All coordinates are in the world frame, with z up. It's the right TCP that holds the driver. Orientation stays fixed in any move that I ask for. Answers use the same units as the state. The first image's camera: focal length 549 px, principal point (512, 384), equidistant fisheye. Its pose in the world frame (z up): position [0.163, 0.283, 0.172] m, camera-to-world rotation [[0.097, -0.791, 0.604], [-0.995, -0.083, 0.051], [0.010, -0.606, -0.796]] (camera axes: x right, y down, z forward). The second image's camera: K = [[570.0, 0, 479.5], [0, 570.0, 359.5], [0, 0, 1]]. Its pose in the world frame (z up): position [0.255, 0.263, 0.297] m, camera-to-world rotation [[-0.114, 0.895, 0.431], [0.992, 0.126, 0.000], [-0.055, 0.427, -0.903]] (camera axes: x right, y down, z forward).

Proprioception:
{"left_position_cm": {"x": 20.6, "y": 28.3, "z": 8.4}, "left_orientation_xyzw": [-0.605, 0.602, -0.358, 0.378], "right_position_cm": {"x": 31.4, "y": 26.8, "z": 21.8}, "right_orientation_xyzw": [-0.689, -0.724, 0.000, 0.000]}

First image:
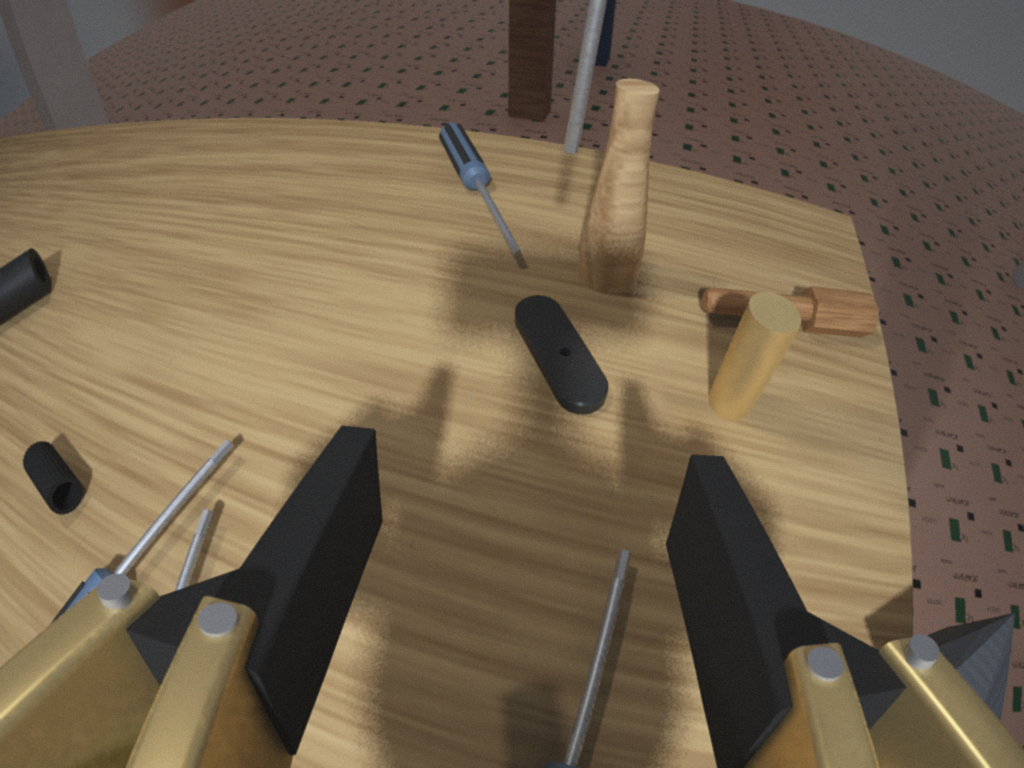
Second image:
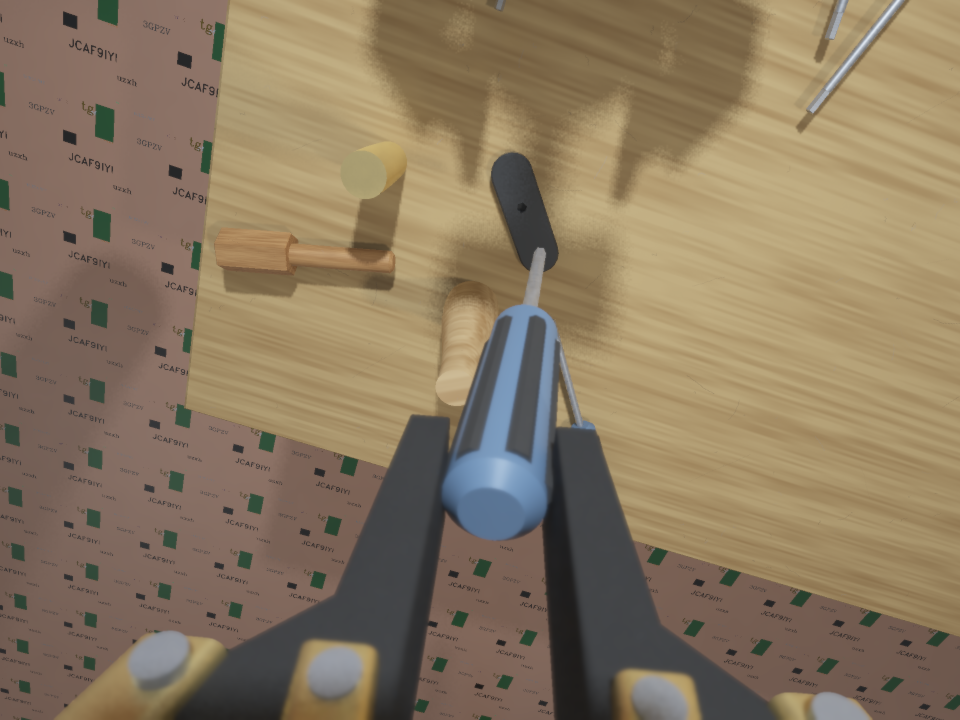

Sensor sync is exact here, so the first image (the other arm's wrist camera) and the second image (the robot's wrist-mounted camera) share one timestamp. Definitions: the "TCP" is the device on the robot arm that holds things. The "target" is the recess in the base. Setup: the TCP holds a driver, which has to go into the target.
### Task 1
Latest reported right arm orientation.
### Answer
[-0.689, -0.724, 0.000, 0.000]

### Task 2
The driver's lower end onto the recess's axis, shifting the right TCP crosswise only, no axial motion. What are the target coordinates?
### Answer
{"x": 31.5, "y": 26.3, "z": 21.8}
